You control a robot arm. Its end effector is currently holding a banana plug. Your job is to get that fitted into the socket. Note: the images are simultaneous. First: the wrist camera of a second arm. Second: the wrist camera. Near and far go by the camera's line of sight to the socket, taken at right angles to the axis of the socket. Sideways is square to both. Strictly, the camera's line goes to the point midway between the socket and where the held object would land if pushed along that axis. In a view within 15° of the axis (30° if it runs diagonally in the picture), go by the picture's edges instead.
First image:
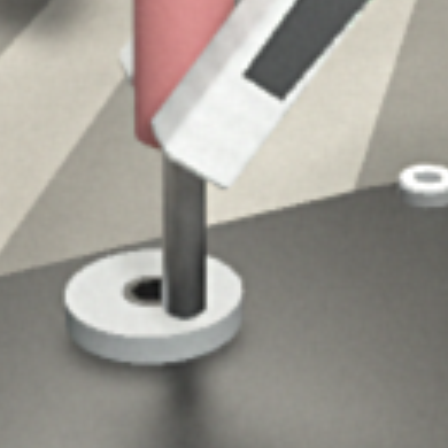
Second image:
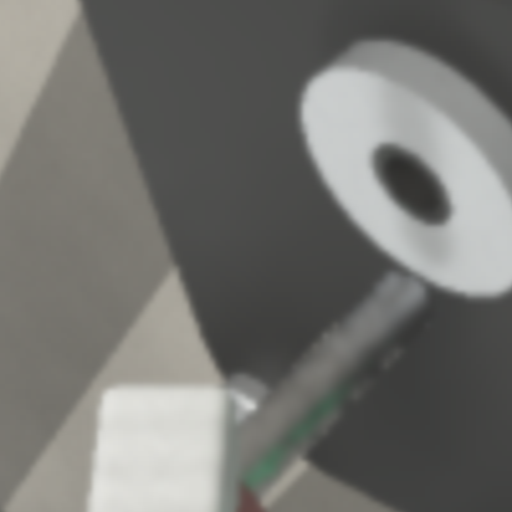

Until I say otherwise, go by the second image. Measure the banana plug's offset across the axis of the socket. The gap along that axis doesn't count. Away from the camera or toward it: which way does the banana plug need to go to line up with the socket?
toward
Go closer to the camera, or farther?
Closer.
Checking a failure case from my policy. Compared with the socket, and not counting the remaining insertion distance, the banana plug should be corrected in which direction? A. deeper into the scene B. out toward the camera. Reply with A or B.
B
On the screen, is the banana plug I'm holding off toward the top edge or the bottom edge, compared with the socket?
bottom
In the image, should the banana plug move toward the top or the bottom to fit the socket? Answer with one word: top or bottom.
top
